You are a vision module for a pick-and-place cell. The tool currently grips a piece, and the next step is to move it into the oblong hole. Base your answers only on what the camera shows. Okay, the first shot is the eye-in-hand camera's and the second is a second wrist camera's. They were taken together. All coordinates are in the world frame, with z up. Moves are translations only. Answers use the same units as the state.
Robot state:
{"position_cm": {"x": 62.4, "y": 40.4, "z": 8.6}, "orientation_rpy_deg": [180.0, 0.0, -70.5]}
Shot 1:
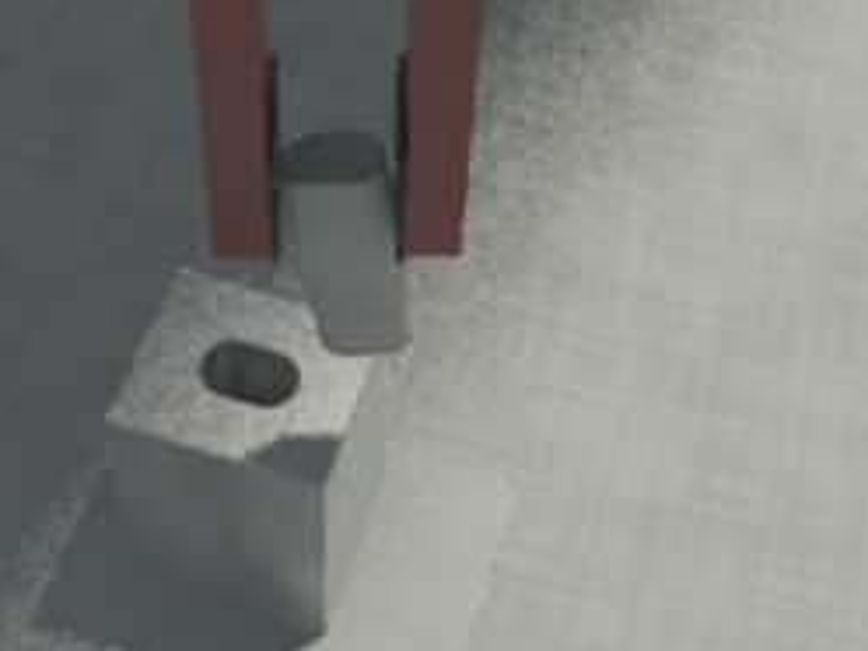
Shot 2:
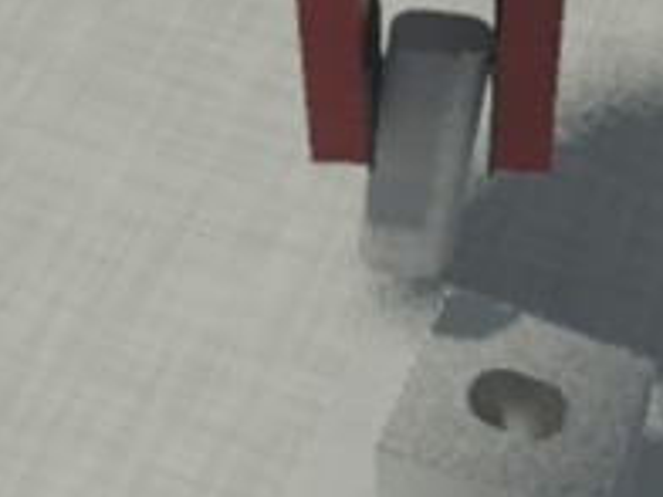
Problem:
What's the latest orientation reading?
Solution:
[180.0, 0.0, -70.5]
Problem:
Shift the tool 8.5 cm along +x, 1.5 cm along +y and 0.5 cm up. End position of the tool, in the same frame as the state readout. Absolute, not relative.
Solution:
{"x": 70.9, "y": 41.9, "z": 9.1}
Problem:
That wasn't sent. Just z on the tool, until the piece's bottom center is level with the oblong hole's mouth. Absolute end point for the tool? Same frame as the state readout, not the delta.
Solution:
{"x": 62.4, "y": 40.4, "z": 6.6}
